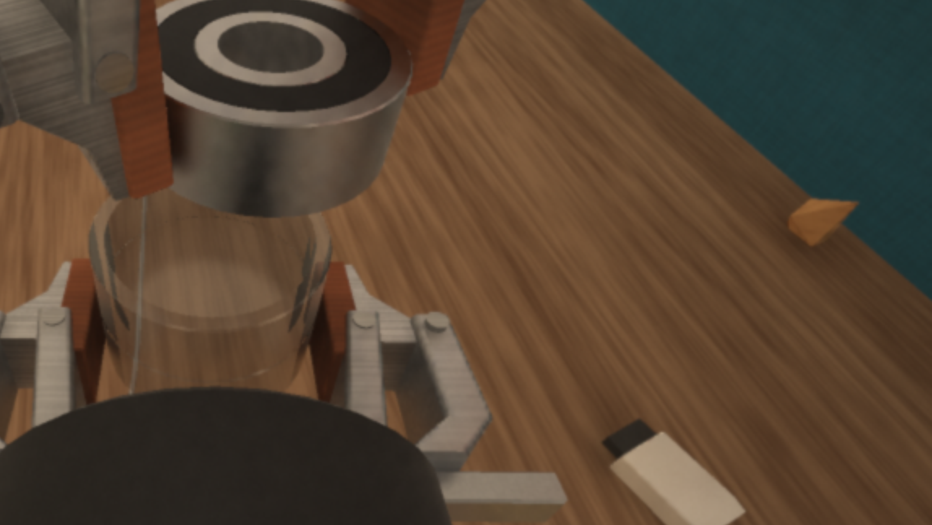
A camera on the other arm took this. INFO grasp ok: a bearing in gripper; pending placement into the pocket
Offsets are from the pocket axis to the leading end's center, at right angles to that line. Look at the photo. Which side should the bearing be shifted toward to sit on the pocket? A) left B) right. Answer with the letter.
A

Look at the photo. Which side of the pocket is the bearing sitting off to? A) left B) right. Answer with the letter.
B
